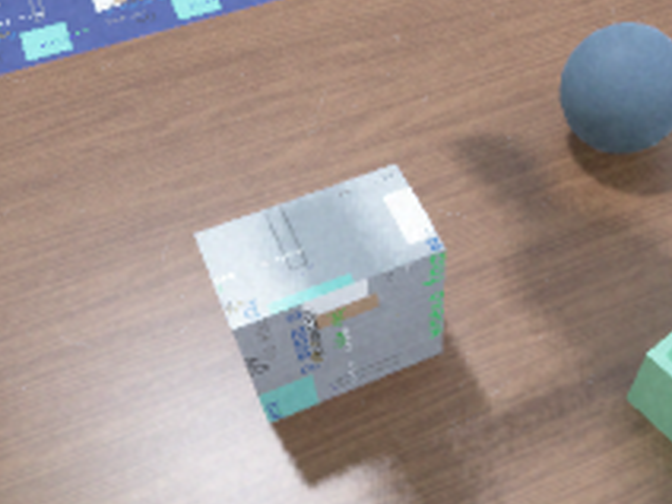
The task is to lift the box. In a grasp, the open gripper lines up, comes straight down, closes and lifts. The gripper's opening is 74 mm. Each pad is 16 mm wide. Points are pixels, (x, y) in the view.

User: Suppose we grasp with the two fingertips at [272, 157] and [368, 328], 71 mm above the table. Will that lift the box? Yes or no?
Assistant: No
